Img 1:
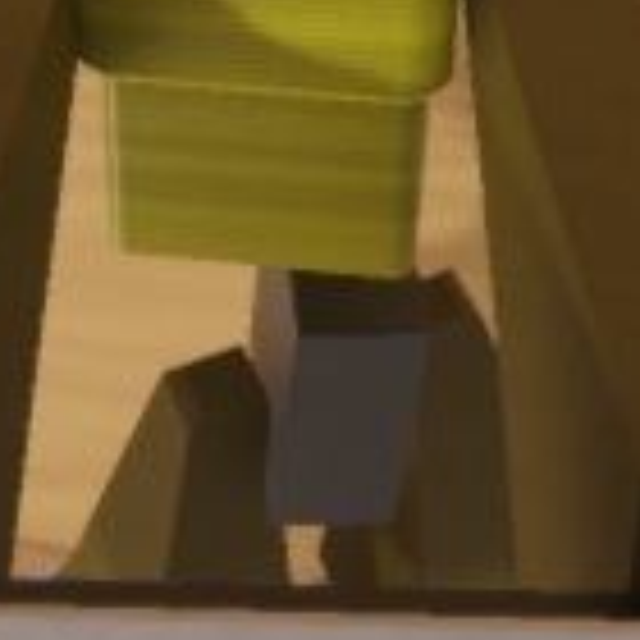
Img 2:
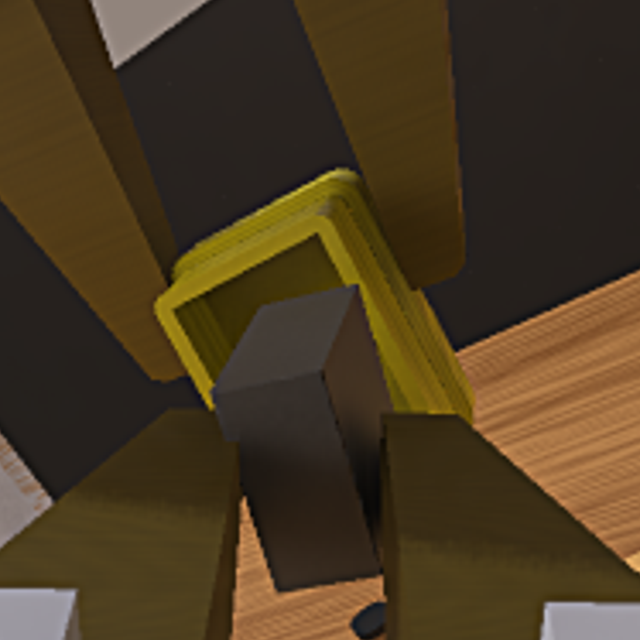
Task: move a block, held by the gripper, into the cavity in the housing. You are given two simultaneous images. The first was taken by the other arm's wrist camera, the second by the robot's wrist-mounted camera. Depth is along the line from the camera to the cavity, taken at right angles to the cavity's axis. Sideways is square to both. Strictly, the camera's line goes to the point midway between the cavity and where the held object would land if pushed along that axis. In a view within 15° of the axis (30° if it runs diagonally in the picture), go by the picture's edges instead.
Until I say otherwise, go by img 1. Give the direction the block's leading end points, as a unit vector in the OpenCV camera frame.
[0.08, -0.80, -0.60]

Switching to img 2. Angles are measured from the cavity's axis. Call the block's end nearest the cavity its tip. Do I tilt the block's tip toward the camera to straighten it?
No.

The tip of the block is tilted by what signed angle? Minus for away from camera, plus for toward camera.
+7°

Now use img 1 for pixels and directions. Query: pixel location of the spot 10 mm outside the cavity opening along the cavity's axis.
(283, 242)

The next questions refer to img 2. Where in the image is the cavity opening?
(305, 385)

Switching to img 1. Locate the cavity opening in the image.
(285, 130)

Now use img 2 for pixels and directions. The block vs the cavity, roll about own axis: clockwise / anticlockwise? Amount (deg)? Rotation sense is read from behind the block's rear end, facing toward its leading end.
Clockwise, 13 deg

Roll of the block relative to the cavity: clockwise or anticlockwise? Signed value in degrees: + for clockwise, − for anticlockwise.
13

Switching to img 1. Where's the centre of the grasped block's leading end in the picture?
(347, 235)

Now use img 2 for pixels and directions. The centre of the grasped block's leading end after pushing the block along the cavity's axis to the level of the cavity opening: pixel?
(346, 362)

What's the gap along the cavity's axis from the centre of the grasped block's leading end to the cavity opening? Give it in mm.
9 mm

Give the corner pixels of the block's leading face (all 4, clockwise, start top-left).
(261, 305), (358, 282), (410, 465), (316, 483)

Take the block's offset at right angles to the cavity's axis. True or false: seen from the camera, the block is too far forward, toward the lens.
True

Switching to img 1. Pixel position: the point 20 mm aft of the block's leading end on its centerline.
(318, 418)

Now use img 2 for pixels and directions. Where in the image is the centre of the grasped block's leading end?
(336, 386)

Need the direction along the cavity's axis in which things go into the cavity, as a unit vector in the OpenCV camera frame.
[0.16, -0.30, 0.94]

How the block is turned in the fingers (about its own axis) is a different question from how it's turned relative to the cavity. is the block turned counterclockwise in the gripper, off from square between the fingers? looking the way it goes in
yes

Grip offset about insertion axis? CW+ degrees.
-17°

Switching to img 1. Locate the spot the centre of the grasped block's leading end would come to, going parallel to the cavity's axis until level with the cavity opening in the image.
(351, 137)

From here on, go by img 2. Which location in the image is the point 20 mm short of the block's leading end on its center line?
(300, 480)
